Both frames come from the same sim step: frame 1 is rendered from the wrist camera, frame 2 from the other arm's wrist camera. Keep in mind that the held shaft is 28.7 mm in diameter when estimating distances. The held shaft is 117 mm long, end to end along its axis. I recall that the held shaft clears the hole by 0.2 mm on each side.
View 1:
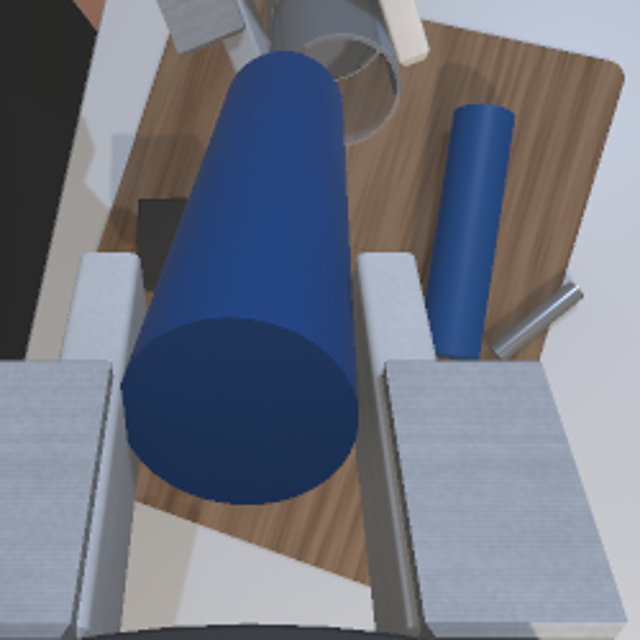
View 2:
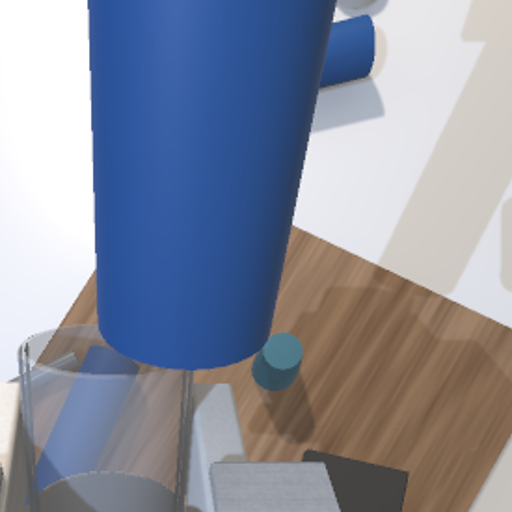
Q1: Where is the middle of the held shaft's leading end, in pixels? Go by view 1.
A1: (283, 111)

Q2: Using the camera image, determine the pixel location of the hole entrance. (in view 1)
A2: (337, 94)

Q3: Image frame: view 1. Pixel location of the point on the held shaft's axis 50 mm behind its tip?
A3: (271, 194)

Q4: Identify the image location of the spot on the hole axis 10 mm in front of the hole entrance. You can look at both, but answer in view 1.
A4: (340, 117)

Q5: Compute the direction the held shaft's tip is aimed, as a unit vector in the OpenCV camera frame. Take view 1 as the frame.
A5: [0.08, -0.55, 0.83]

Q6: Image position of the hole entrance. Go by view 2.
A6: (106, 346)

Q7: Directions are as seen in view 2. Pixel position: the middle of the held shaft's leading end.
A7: (183, 321)

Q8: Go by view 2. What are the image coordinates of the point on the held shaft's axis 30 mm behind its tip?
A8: (199, 120)

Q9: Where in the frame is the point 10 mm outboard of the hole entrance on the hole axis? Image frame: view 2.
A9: (106, 289)

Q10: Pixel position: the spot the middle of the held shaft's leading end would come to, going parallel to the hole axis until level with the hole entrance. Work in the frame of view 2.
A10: (181, 353)

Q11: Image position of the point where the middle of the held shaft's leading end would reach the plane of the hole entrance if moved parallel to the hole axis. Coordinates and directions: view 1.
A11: (282, 99)

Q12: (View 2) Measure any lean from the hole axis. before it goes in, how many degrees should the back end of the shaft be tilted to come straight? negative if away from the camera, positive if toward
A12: -14.9°

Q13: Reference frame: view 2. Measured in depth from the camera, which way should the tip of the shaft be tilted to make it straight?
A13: Toward the camera

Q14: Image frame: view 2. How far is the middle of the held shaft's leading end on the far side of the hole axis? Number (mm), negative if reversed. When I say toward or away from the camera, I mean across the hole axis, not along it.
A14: -3

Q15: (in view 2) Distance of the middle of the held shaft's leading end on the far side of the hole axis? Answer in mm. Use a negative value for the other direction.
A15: -3

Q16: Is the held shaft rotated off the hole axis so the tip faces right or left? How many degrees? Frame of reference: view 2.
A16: Right, 0.1 degrees
